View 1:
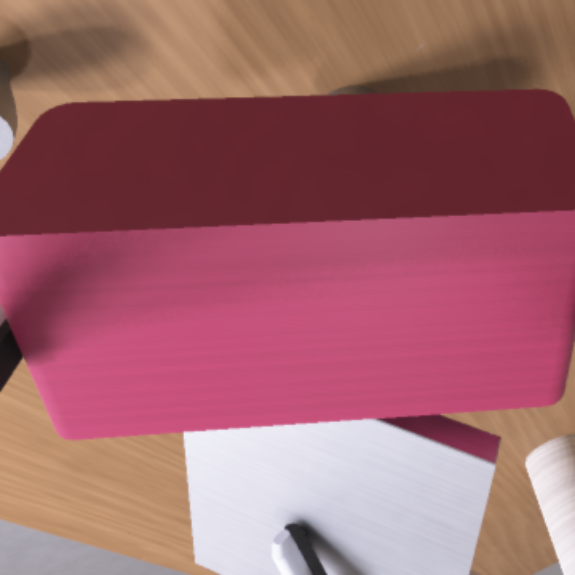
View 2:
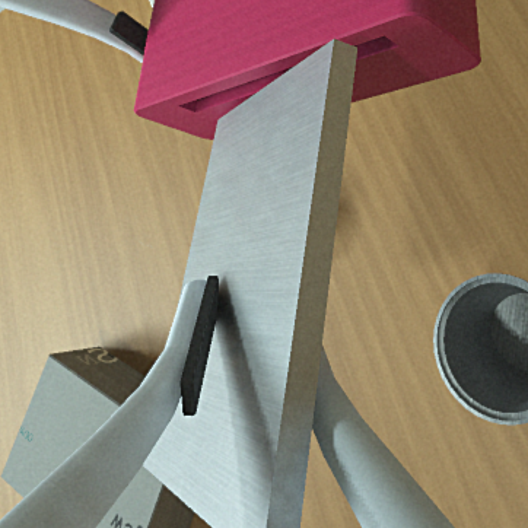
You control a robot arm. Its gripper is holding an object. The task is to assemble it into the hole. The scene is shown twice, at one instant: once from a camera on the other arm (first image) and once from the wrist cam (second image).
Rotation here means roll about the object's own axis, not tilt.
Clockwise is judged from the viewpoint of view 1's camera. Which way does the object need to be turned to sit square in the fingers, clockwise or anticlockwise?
clockwise

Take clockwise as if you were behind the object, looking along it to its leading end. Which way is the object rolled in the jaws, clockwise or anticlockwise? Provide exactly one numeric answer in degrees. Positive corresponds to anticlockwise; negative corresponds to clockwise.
-27.9
